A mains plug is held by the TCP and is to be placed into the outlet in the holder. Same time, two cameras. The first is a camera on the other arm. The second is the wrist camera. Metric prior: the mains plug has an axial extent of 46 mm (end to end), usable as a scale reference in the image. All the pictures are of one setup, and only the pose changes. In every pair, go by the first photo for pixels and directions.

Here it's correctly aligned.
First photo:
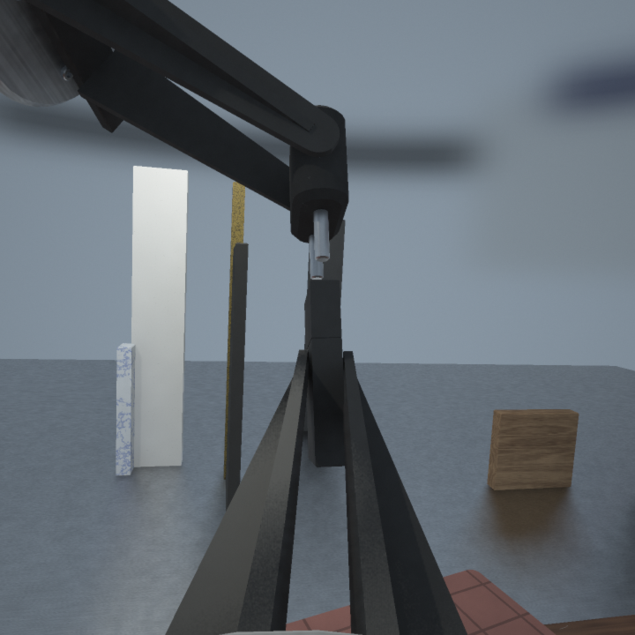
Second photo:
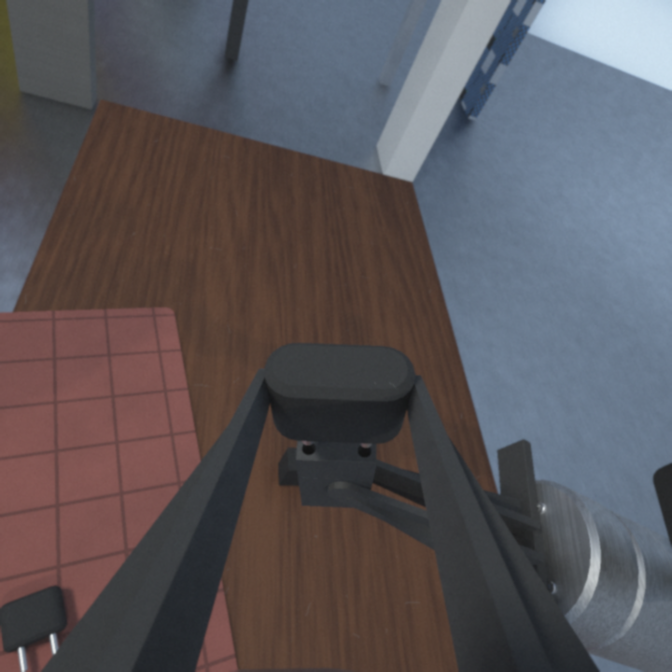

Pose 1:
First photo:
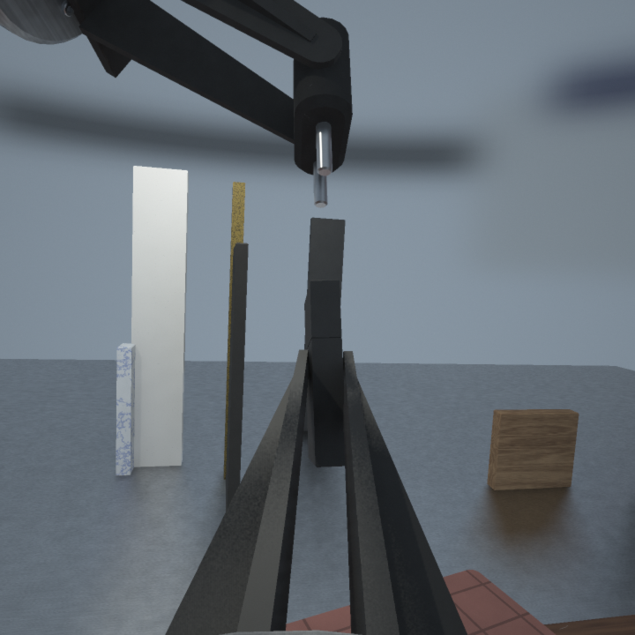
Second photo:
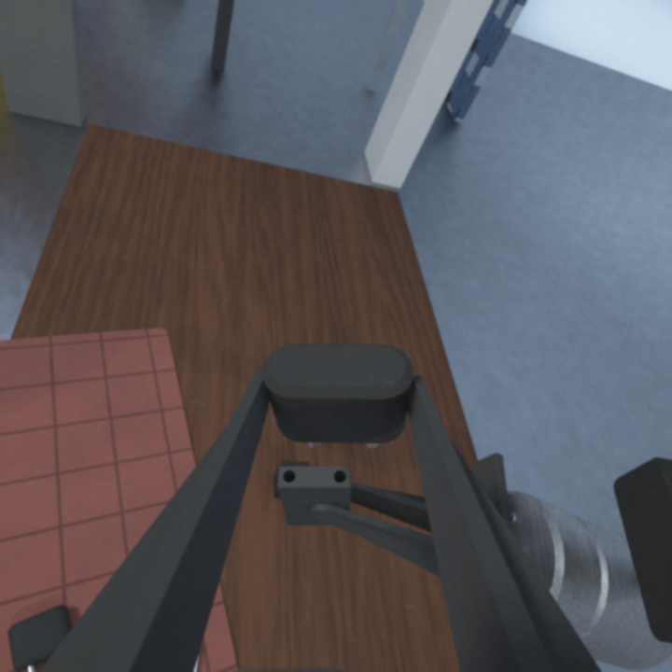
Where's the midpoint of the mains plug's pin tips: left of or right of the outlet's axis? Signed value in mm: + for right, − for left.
1.8

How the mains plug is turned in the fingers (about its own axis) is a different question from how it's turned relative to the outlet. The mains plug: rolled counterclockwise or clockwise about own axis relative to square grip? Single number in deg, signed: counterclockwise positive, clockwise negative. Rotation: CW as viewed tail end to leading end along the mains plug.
0.0

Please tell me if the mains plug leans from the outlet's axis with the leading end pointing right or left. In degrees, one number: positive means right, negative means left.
-0.5

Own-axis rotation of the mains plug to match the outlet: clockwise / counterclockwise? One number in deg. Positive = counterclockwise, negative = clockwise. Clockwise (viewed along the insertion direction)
1.9

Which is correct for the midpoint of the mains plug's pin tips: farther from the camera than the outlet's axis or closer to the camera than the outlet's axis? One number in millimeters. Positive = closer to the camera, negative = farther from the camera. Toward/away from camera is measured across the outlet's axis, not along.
10.2
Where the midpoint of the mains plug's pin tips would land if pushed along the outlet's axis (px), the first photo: [326, 282]

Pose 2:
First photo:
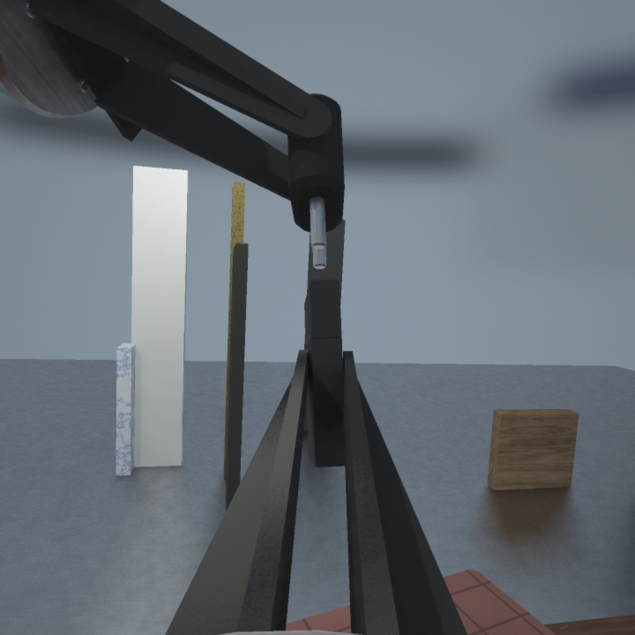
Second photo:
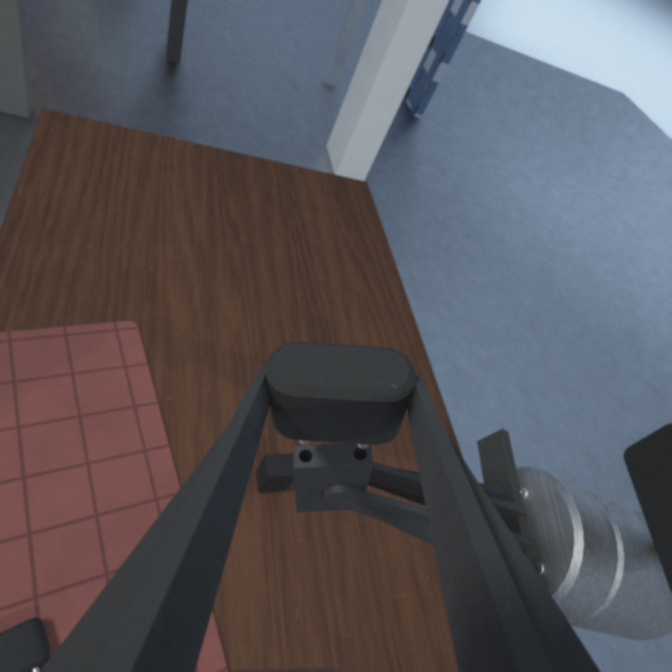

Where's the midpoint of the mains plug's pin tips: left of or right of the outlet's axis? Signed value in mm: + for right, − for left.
0.1

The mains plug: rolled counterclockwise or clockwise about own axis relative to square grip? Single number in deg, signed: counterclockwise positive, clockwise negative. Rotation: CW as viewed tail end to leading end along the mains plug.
-0.6

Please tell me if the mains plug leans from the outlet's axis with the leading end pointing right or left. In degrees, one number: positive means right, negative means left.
0.0

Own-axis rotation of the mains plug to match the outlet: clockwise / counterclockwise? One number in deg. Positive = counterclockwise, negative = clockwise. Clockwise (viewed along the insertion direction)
6.3

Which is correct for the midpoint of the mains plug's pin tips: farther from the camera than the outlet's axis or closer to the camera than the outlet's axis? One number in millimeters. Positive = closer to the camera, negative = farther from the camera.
-0.1
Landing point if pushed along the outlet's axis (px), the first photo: [320, 292]

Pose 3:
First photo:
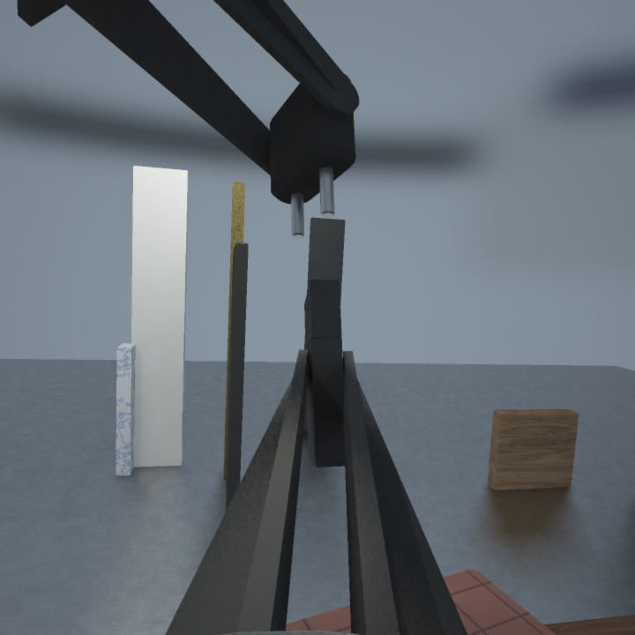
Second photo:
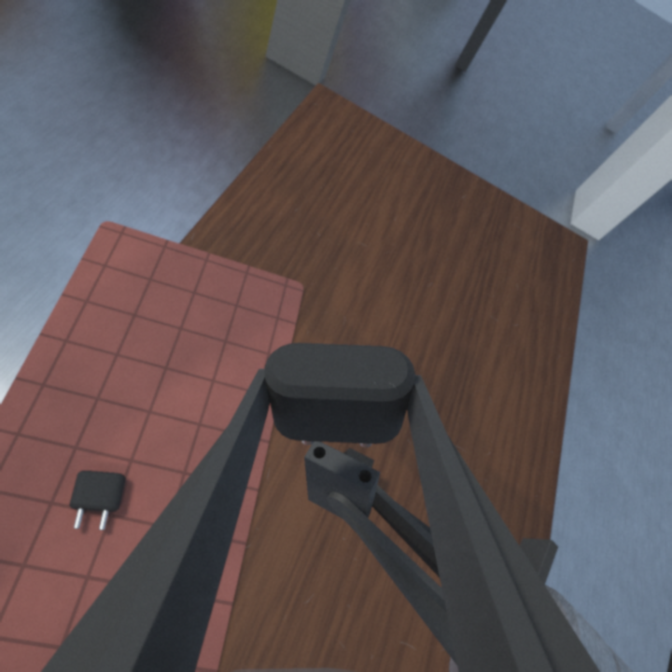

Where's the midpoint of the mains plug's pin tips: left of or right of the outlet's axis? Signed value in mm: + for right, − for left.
-1.9

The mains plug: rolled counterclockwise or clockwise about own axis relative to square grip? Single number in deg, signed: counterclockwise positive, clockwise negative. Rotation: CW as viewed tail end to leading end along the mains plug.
0.0

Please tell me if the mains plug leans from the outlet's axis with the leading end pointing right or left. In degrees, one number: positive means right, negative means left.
0.0

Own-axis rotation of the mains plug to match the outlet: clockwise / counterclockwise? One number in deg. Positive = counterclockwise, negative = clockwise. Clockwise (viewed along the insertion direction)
-26.0

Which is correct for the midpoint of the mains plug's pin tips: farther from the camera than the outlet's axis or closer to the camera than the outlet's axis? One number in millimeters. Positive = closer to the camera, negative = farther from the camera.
-1.4
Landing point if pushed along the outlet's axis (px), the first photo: [314, 293]
